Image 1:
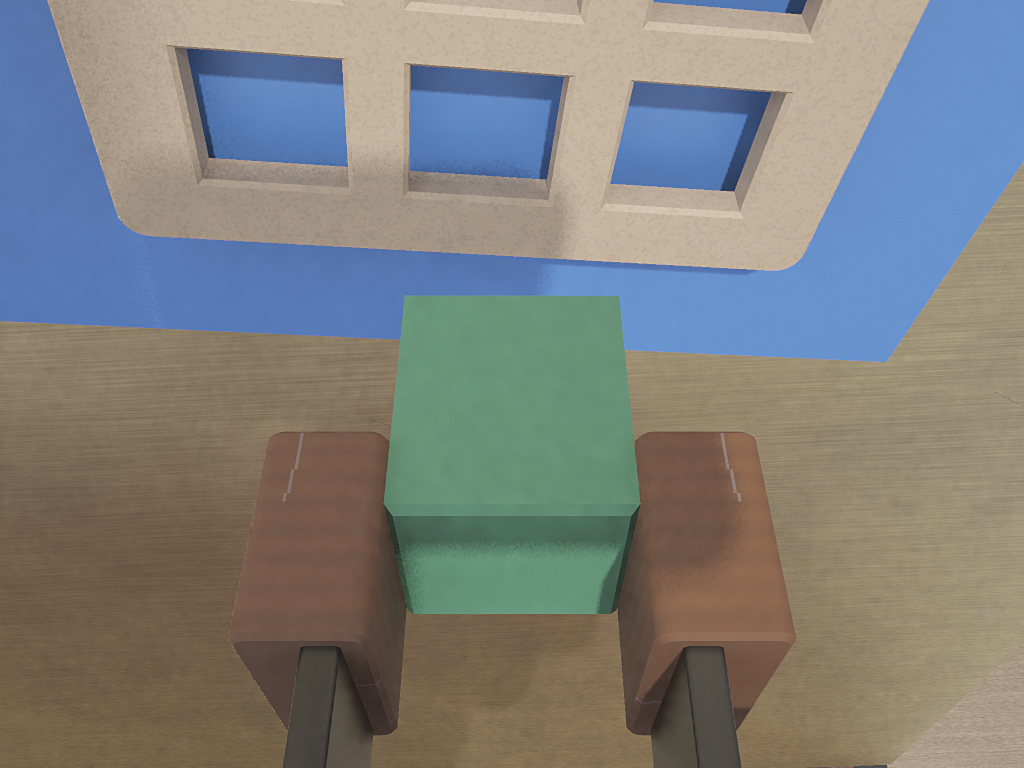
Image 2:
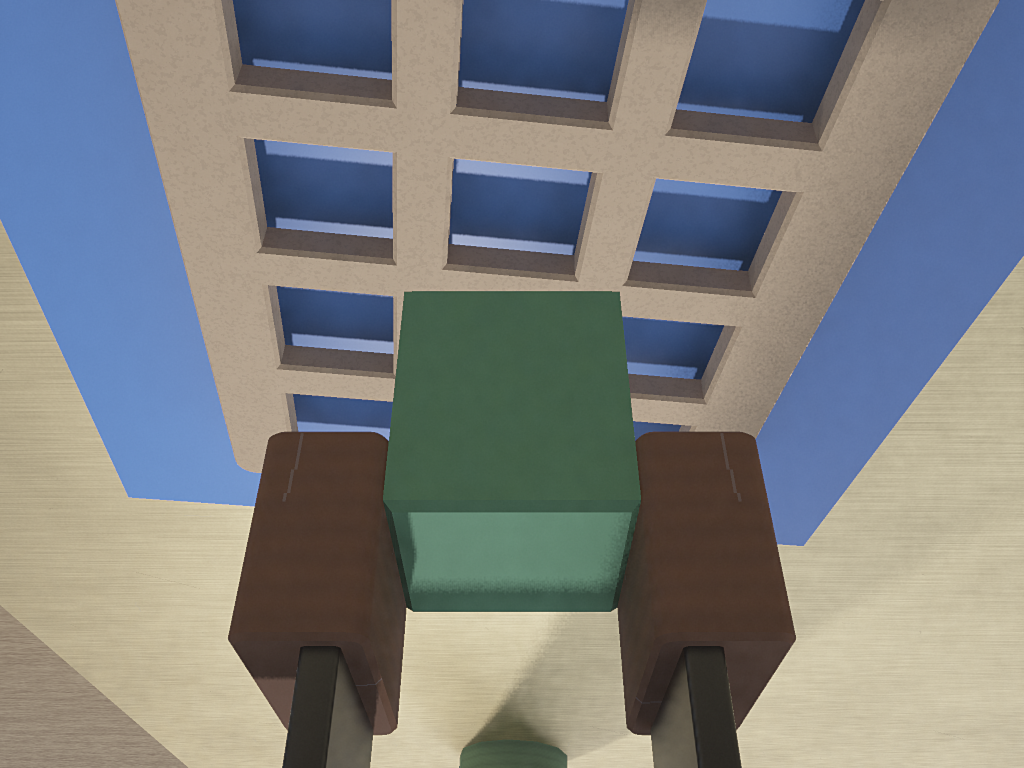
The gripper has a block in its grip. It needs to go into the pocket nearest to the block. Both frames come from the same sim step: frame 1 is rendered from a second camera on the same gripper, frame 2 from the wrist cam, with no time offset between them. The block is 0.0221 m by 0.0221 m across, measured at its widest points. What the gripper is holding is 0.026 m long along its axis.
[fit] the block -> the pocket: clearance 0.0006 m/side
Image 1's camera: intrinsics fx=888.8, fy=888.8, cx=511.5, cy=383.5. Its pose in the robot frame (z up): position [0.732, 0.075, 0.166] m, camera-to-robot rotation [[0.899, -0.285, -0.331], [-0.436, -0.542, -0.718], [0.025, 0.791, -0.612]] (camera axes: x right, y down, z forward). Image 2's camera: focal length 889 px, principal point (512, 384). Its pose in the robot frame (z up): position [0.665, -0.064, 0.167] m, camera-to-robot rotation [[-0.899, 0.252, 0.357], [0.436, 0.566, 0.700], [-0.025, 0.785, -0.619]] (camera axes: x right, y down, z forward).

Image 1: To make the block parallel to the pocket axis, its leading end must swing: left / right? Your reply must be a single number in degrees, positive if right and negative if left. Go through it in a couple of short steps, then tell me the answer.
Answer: Leading end at (512, 358)
20 mm back along its center line: (512, 513)
If it were straight, that would be at (517, 513)
The difference has a component of 5.1 px left
At about 10.06 px/mm, that's 5.1 / 10.06 = 0.5 mm
Its rear end leans asin(0.5 / 20) = 1° that way, so its leading end points right
=> -1

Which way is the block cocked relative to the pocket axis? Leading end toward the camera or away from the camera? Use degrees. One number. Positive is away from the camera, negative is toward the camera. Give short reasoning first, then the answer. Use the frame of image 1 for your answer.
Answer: If it were straight, the block would be seen about 51° from end-on
It's seen about 50° from end-on
Its rear end leans 51 - 50 = 1° toward the camera, so its leading end points away from the camera
=> 1

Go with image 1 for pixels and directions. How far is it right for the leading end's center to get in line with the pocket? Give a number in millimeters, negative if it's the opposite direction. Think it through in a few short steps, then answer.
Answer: Leading end at (512, 358), pocket at (484, 140)
Gap along the axis ≈ 49.9 mm
Pushed straight in, it lands at (503, 96)
Its miss has a component of 20.1 px right
Scale that way ≈ 6.62 px/mm
Offset = 20.1 / 6.62 = 3.0 mm
=> -3.0

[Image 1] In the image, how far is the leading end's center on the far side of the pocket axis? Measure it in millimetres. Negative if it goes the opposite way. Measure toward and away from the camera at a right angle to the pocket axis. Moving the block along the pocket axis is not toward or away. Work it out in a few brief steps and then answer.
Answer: Image 1: leading end at (512, 358), pocket at (484, 140)
Image 2: leading end at (511, 354), pocket at (542, 47)
Let g be the gap along the axis, d the offset away from image 1's camera, and s the offset to the right in image 1
s ≈ 3.0 mm
In image 1 it looks 23.7 mm out along the axis: 0.6 g + 0.8 d - 0.01 s = 23.7
In image 2 it looks 32.3 mm out along the axis: 0.51 g - 0.86 d - 0.02 s = 32.3
Solving: g = 50.1 mm, d = -7.9 mm
=> -7.9

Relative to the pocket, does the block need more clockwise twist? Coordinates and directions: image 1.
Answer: Yes.

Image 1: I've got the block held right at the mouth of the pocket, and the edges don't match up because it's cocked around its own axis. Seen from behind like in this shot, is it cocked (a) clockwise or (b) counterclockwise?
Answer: b
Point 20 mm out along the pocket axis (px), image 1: (485, 229)
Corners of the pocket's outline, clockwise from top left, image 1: (409, 68), (569, 80), (548, 203), (408, 194)
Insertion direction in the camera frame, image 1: [-0.03, -0.79, 0.61]
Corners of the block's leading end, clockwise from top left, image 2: (412, 291), (611, 291), (596, 408), (427, 408)
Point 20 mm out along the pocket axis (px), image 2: (541, 134)
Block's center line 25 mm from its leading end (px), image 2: (511, 556)
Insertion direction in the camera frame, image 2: [0.03, -0.78, 0.62]
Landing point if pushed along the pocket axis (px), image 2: (520, 95)

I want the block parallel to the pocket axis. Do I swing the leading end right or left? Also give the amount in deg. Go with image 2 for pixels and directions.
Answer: Right, 1°
